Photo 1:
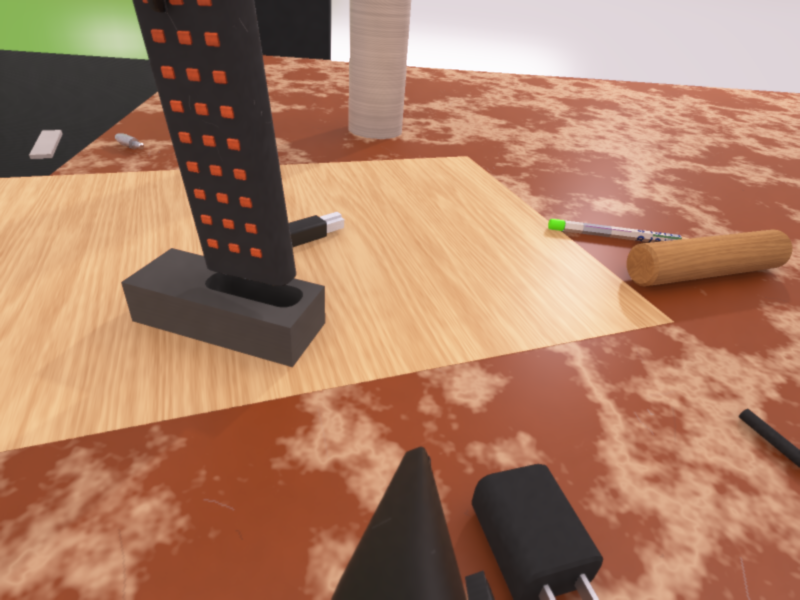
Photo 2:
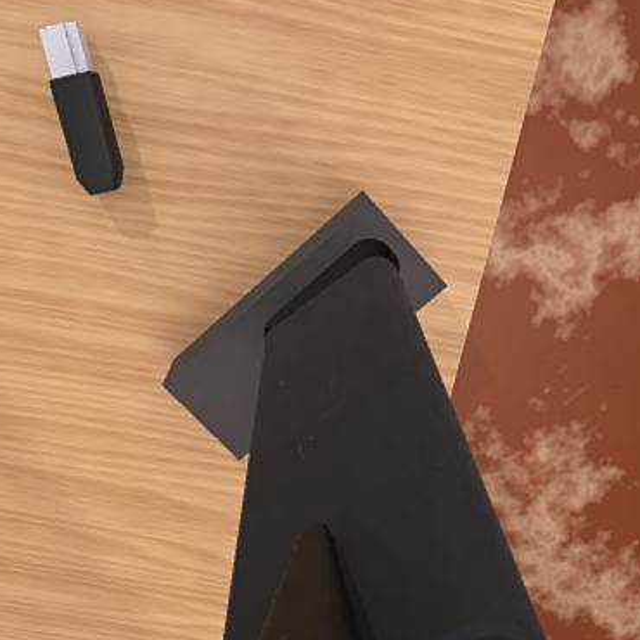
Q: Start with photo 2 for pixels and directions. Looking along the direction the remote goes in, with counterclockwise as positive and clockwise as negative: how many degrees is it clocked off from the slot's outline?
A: -4°

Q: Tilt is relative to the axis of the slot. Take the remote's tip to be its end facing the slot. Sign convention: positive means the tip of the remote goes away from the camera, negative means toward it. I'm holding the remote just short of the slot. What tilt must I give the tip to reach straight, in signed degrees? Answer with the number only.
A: 4

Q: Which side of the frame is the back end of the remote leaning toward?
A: Left

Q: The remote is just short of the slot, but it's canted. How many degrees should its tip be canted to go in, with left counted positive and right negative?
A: +3°

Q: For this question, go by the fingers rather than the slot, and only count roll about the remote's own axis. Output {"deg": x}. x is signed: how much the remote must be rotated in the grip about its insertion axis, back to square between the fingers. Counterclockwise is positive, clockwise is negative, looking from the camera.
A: {"deg": -15}
